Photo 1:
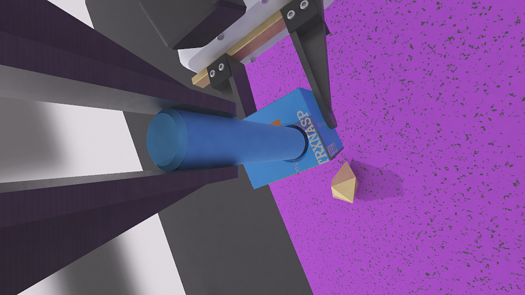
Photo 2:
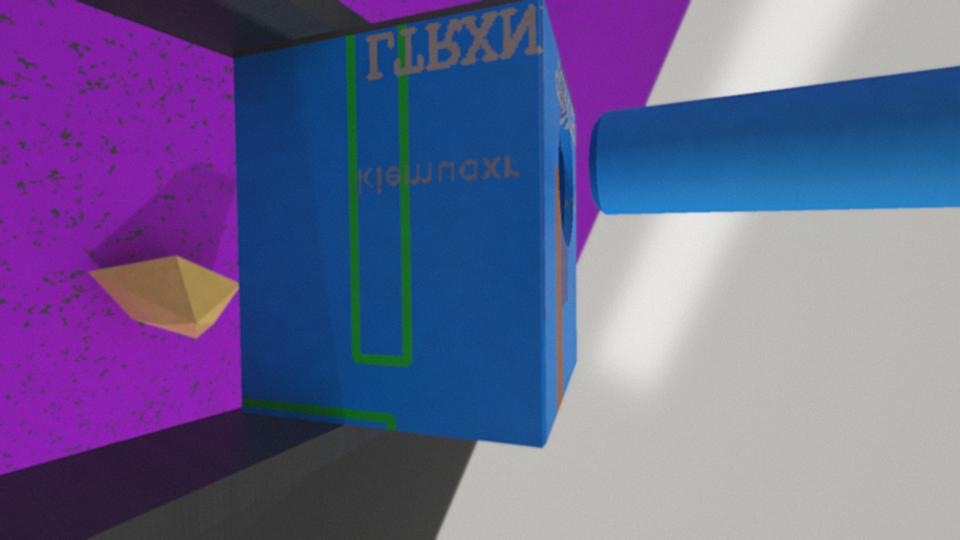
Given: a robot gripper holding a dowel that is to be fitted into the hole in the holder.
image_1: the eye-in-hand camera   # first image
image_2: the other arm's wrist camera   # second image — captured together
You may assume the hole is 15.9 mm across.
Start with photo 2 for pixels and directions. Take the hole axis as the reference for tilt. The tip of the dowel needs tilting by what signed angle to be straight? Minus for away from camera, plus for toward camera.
+10°
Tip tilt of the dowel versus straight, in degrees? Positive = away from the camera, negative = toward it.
+10°
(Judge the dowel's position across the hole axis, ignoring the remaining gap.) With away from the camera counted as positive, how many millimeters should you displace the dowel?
-1.0 mm
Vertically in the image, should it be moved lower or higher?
Lower
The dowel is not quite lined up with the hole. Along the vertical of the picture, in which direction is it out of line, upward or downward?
Upward
